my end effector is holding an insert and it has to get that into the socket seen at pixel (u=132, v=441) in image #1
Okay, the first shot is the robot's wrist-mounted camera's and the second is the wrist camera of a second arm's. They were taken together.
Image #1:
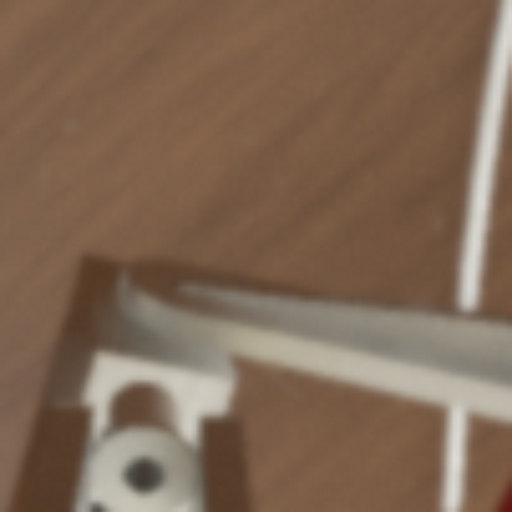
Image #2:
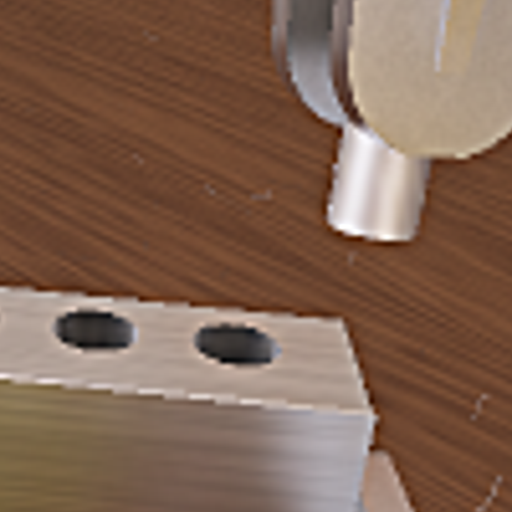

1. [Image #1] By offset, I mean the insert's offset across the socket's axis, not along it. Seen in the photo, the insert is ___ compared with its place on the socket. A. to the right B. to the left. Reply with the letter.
A
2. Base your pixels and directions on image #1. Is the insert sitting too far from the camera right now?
No
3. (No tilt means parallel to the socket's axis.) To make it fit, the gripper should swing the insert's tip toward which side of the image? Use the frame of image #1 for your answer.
Left
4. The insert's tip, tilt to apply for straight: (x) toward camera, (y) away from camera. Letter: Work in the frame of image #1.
x
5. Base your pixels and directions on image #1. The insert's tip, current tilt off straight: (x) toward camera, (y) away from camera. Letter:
y
